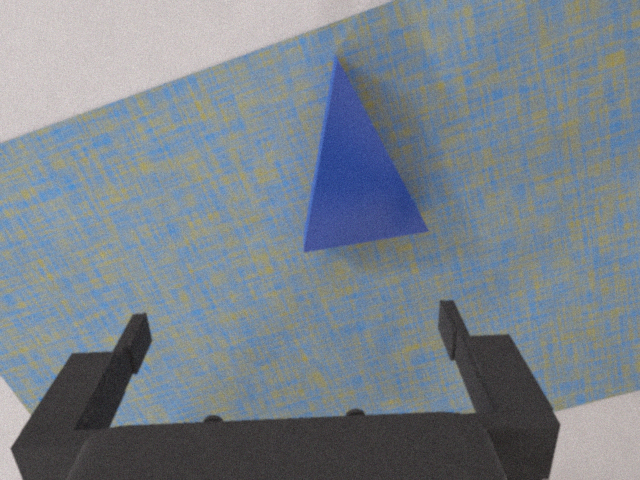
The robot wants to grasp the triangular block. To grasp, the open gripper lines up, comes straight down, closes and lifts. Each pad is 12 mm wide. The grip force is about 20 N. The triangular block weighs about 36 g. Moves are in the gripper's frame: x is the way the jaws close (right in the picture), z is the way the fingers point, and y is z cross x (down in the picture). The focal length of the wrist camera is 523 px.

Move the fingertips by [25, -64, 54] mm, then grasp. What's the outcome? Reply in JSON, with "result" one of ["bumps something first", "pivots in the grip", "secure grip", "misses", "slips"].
{"result": "secure grip"}

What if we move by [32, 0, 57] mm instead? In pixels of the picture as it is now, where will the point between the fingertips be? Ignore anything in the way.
[366, 247]

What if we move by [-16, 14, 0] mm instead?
[254, 354]

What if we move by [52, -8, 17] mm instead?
[428, 272]
